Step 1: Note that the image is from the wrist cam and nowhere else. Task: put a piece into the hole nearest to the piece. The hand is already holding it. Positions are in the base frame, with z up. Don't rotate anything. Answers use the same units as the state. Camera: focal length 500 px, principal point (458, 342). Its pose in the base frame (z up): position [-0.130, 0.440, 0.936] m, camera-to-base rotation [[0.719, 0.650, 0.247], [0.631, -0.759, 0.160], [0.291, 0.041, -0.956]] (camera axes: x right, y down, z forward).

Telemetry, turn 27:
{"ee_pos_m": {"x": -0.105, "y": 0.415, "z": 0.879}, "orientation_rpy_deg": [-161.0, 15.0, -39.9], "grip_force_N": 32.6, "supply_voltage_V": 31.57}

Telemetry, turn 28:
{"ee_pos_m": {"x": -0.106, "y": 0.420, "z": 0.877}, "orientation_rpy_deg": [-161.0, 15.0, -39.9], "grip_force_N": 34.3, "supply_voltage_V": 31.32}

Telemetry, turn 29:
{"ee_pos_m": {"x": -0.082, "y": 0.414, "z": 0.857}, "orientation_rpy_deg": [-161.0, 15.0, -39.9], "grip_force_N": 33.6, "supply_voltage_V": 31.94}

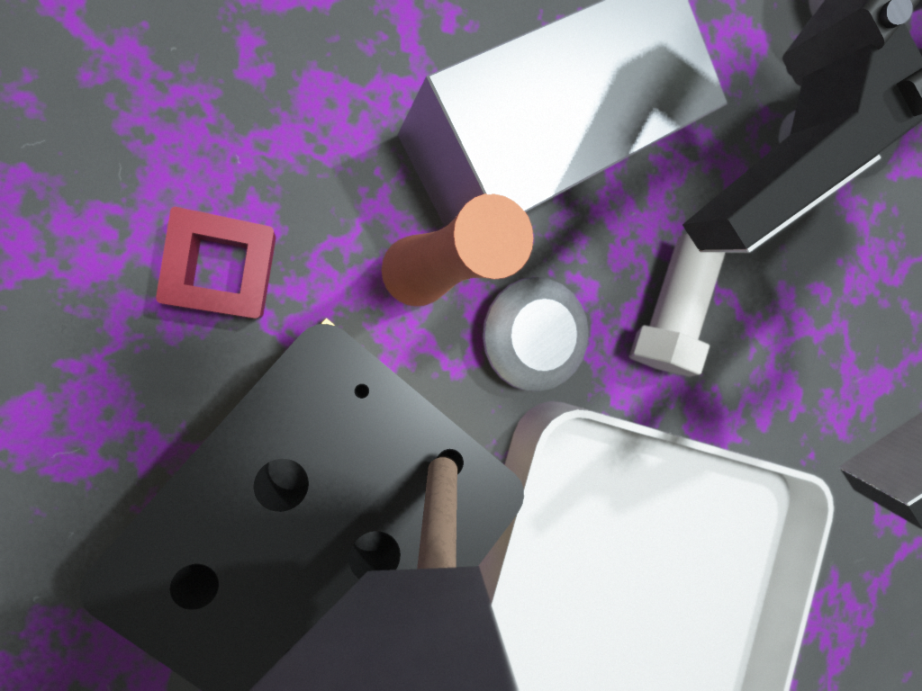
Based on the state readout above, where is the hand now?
{"x": -0.082, "y": 0.414, "z": 0.857}
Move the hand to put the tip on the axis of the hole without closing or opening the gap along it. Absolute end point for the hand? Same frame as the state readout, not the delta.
{"x": -0.080, "y": 0.416, "z": 0.857}
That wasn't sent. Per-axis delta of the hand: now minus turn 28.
{"x": 0.024, "y": -0.006, "z": -0.020}
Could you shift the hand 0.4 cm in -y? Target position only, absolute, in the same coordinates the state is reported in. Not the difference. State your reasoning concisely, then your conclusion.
Now at {"x": -0.082, "y": 0.414, "z": 0.857}
Move by {"x": 0.000, "y": -0.004, "z": 0.000}
x: -0.082 + 0.000 = -0.082
y: 0.414 - 0.004 = 0.410
z: 0.857 + 0.000 = 0.857
Answer: {"x": -0.082, "y": 0.410, "z": 0.857}
